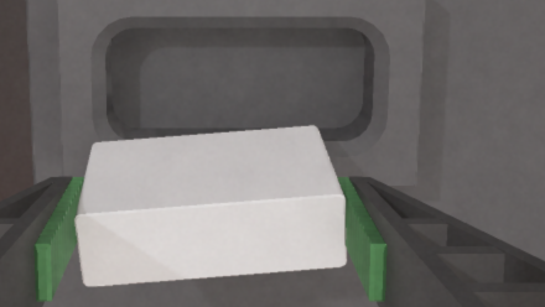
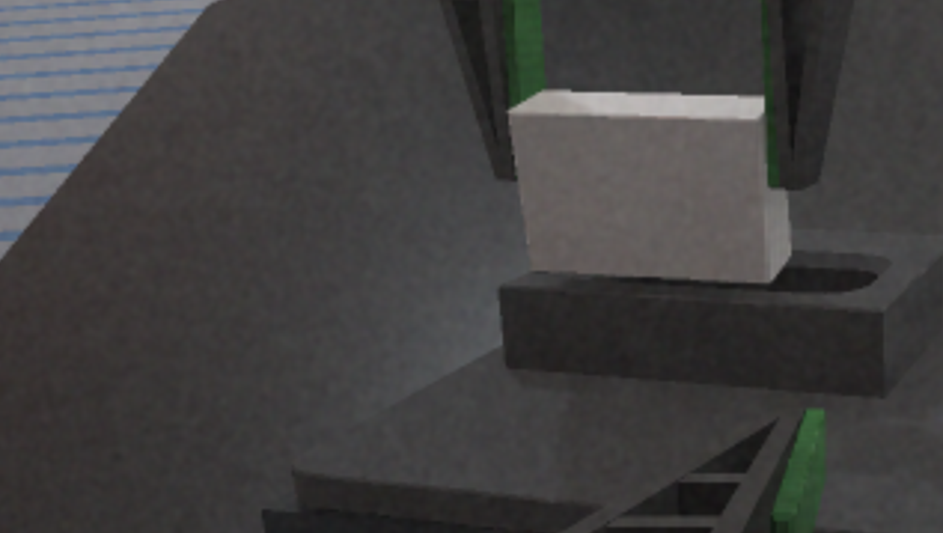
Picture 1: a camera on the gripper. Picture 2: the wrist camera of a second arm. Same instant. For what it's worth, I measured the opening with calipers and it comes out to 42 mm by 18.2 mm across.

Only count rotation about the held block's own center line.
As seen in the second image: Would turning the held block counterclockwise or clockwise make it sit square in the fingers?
Clockwise
